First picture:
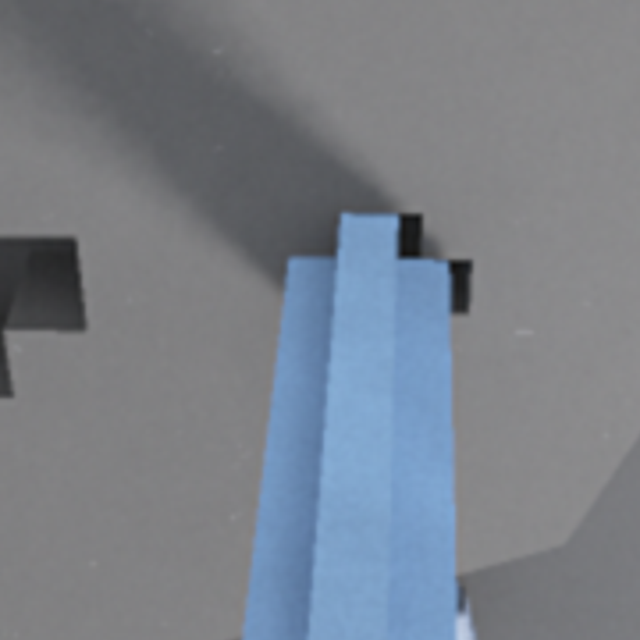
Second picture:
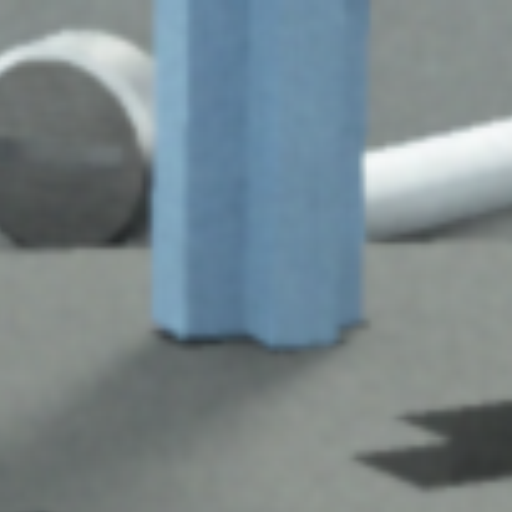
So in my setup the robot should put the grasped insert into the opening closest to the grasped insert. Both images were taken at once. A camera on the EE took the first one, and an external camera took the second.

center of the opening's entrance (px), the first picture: (387, 286)
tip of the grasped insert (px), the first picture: (368, 278)
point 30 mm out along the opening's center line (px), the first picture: (391, 424)
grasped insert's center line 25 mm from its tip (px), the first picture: (362, 396)
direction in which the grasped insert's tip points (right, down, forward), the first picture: [0.05, -0.62, 0.78]
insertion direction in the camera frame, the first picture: [0.02, -0.59, 0.80]
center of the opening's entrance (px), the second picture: (261, 328)
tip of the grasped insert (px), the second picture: (257, 328)
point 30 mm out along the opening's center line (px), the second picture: (251, 38)
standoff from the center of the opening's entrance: 0.6 mm
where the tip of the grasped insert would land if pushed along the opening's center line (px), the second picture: (258, 334)
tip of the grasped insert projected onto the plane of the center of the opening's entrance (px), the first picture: (368, 275)

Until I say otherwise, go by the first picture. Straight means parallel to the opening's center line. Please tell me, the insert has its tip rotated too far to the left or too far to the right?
Too far to the right.

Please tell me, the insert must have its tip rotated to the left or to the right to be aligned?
To the left.

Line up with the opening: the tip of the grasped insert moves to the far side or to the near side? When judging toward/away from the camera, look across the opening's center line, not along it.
far side

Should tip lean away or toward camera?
away

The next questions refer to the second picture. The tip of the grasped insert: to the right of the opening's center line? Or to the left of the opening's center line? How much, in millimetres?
left, 0.4 mm

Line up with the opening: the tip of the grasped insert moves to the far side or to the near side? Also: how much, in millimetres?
far side, 3.0 mm

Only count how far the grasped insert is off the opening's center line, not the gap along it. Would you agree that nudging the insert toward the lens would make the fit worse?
Yes
